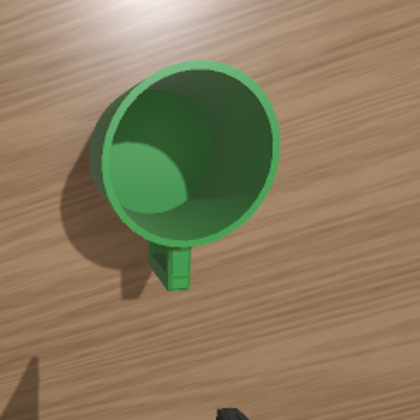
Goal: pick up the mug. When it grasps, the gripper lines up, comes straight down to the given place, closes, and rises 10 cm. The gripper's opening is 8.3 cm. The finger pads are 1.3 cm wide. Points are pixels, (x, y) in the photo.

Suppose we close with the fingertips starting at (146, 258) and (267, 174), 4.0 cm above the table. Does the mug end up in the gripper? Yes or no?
Yes
